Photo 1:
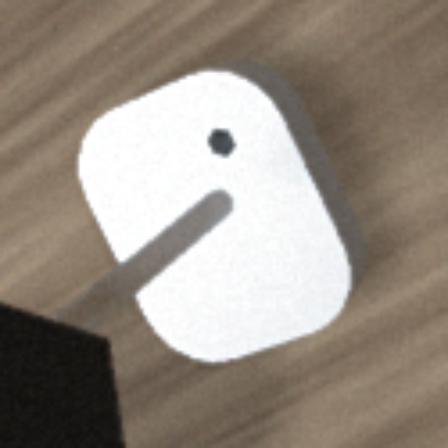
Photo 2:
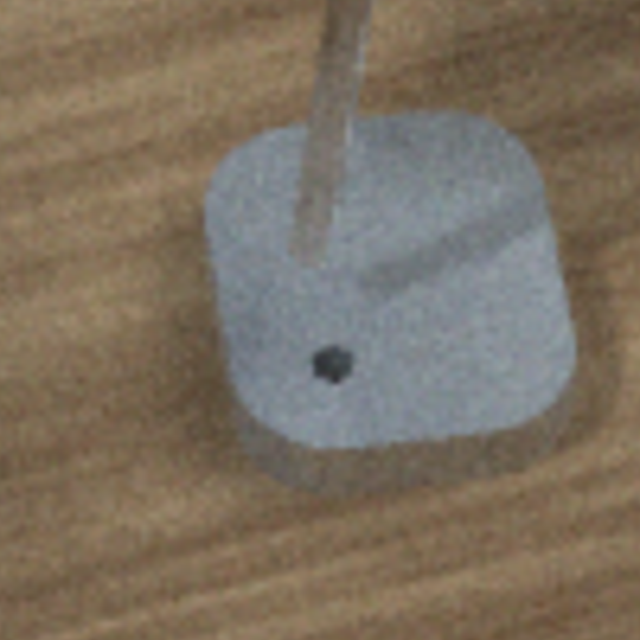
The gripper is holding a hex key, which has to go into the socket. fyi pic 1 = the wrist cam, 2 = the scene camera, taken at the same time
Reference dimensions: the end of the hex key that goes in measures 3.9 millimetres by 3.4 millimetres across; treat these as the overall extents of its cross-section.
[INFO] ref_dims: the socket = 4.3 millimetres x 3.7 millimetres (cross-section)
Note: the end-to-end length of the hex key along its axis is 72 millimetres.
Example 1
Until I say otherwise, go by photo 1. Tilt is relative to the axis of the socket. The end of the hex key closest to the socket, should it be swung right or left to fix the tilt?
It should be swung left.

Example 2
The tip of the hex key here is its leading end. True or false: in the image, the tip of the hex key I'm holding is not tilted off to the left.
True

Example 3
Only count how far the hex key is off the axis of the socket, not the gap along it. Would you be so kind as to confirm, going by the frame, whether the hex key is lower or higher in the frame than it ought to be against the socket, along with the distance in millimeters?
Lower, 4 mm

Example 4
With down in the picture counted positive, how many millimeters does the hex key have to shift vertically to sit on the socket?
-4 mm

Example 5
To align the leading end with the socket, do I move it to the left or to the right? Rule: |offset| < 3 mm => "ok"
left

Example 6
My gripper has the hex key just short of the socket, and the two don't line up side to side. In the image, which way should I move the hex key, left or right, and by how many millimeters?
Left, 4 mm

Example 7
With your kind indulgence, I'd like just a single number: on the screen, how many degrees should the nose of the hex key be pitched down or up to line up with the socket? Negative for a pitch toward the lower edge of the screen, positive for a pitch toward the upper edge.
-4°

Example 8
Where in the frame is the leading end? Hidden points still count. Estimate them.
[222, 200]

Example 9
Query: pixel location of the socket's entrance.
[221, 142]

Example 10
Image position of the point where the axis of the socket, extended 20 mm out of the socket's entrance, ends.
[151, 194]

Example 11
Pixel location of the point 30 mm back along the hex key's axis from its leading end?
[89, 311]

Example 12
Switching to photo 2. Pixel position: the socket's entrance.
[333, 363]

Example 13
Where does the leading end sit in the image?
[310, 255]

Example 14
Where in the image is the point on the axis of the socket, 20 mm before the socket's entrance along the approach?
[336, 220]

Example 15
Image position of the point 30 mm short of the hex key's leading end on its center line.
[347, 15]

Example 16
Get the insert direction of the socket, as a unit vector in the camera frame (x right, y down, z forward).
[0.00, 0.49, 0.87]

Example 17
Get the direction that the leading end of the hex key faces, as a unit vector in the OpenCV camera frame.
[-0.09, 0.53, 0.85]

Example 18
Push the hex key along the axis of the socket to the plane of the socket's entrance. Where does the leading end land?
[309, 315]

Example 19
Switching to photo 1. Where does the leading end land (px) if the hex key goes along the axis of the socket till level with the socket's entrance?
[249, 178]

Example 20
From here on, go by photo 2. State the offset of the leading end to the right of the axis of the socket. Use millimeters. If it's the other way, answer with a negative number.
-2

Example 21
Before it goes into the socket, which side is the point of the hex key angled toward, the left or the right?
It's angled toward the left.
